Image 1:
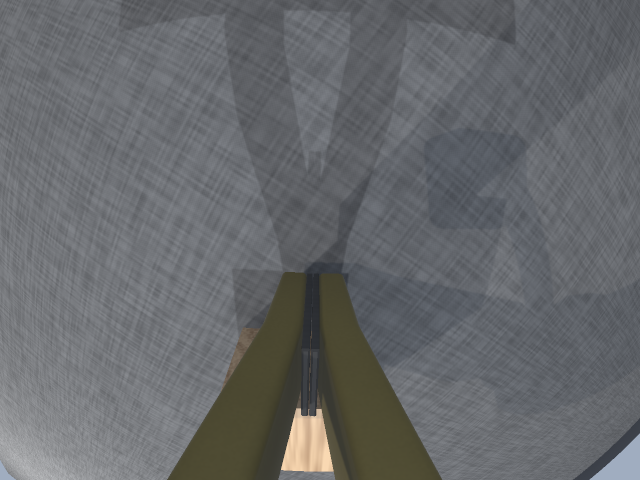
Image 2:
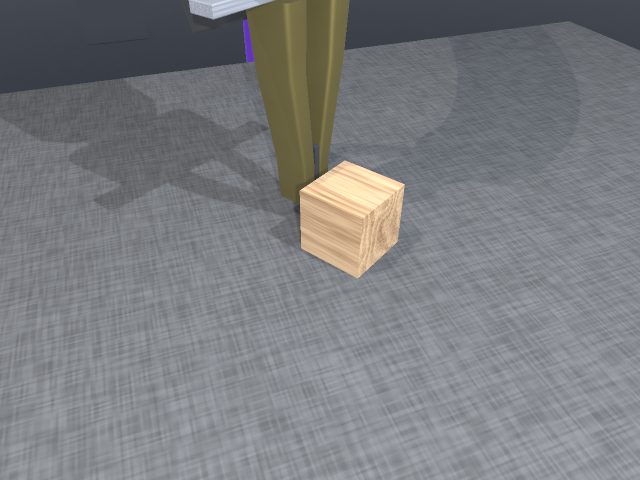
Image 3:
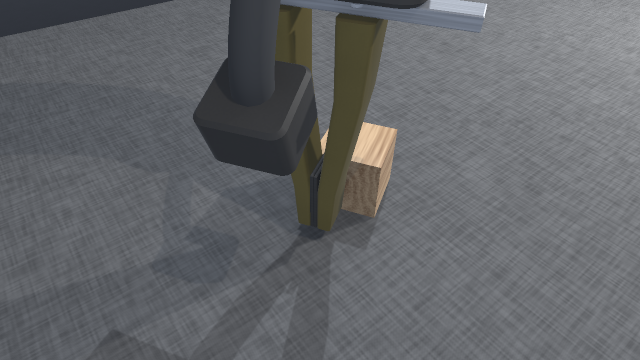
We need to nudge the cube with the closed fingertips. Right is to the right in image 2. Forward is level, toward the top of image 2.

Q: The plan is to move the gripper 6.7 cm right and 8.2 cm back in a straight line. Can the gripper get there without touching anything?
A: No.
